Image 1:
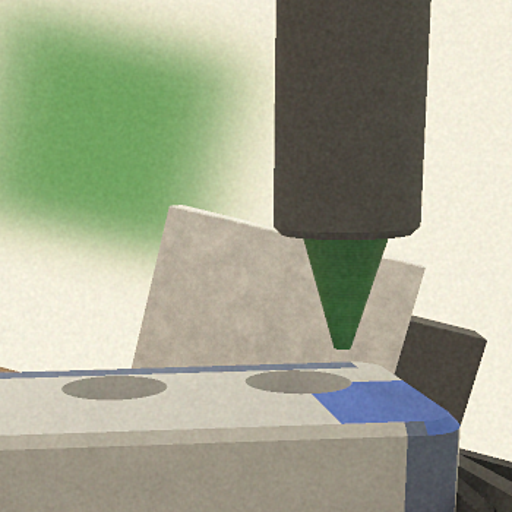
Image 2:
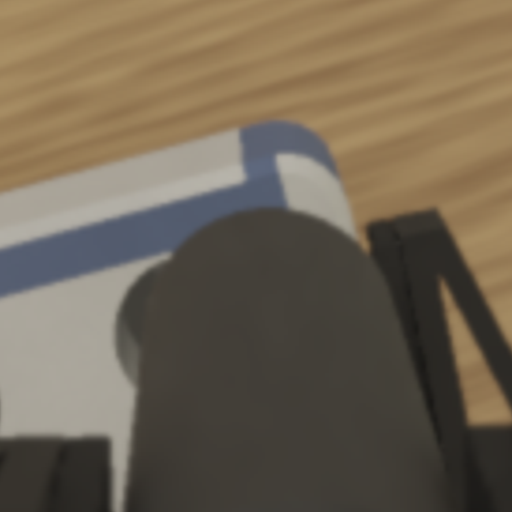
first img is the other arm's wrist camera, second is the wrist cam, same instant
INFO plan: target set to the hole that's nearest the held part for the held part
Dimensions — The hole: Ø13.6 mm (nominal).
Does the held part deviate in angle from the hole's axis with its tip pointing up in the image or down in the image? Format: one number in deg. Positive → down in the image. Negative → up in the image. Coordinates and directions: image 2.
-1.0

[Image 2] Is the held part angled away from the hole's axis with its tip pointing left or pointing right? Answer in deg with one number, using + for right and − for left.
-0.1

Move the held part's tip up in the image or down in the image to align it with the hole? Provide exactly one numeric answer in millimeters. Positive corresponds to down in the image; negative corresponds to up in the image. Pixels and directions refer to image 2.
5.0

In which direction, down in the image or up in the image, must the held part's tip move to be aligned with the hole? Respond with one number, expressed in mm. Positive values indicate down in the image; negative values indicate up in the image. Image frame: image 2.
5.0

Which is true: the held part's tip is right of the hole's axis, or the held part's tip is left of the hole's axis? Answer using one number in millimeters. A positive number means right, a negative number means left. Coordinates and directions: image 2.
5.5

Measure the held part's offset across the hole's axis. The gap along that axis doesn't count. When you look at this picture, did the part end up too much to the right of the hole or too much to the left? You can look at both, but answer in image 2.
right
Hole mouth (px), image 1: (297, 381)
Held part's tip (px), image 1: (342, 348)
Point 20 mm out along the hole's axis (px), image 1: (300, 225)
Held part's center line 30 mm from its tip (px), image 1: (349, 113)
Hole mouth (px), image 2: (196, 335)
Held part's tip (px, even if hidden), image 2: (265, 284)
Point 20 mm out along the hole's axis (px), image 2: (194, 395)
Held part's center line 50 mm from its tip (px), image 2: (282, 466)
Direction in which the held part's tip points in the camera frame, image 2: [0.04, -0.18, 0.98]
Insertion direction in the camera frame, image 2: [0.04, -0.16, 0.99]
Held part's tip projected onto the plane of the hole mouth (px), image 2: (264, 275)
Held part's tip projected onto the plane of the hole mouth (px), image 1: (341, 374)

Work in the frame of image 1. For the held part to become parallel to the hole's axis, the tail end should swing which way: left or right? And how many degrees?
0.0 degrees
